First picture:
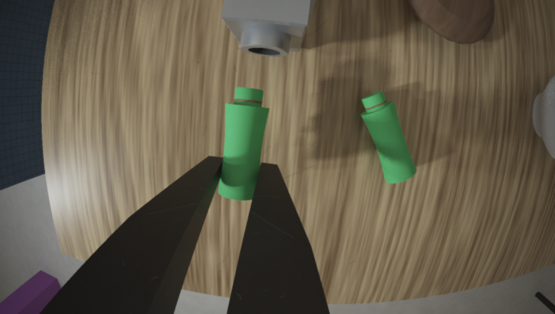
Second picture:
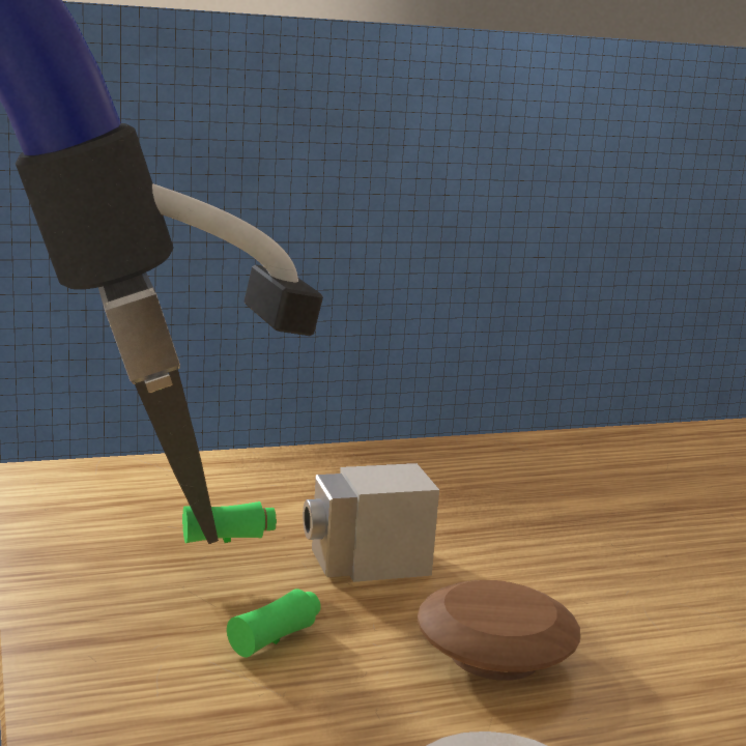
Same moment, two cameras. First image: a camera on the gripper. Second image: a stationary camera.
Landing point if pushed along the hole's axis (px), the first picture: (254, 50)
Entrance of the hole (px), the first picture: (264, 51)
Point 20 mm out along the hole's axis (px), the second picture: (273, 521)
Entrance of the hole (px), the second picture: (307, 519)
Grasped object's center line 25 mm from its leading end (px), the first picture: (243, 139)
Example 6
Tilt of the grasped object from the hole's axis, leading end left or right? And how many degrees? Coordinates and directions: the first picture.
0 degrees
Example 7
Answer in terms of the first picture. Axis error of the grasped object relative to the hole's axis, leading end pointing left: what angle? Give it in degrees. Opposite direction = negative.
0
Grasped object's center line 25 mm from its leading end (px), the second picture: (231, 521)
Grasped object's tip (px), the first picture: (249, 88)
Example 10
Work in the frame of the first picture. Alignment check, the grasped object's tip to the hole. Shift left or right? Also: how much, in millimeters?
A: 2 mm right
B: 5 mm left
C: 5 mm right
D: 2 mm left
C
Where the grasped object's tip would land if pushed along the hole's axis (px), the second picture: (305, 516)
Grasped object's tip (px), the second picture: (274, 518)
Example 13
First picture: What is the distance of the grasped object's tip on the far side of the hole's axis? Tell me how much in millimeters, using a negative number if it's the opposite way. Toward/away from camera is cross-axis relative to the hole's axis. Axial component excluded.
1
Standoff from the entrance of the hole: 19 mm
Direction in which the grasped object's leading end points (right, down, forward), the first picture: [0.12, -0.97, -0.19]
